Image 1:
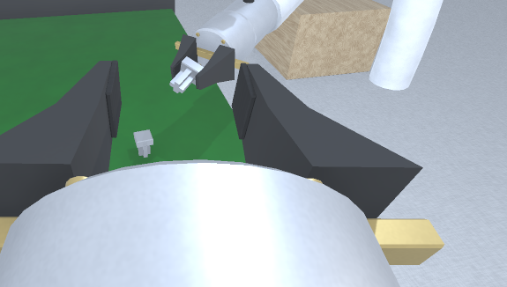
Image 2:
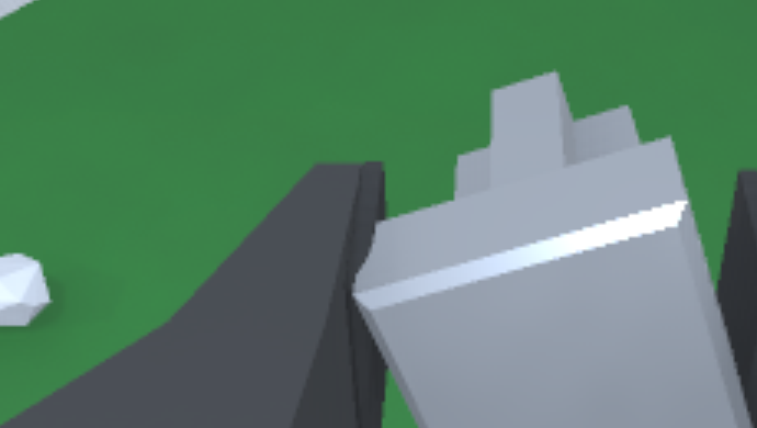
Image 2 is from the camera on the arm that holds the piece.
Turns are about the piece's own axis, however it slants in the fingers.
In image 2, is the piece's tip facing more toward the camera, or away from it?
away
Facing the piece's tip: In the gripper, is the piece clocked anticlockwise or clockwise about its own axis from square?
clockwise
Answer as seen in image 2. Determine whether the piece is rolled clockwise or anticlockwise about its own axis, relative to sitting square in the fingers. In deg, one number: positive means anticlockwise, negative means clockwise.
20
